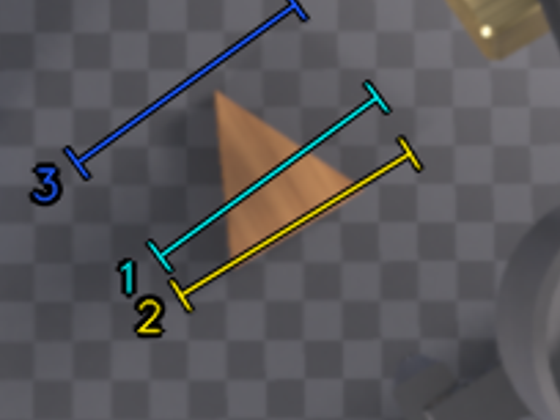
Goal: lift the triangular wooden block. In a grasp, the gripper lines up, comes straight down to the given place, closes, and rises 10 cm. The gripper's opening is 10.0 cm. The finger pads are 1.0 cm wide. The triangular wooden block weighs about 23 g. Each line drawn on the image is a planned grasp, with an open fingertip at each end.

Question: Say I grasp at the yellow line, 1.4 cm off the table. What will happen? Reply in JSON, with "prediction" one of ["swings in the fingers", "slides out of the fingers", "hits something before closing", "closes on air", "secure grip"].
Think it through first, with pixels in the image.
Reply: Open fingertips: [180, 295] and [409, 153]
Way in: clear.
The fingers overlap it by 1.0 cm from their tips.
Width at the pads: 5.4 cm
Once gripped, the pads press on it head-on.
Weight: about 23 g
Center of mass: [269, 182], 1.8 cm horizontally from the middle of where it's gripped
The pads can hold that.
Answer: {"prediction": "secure grip"}
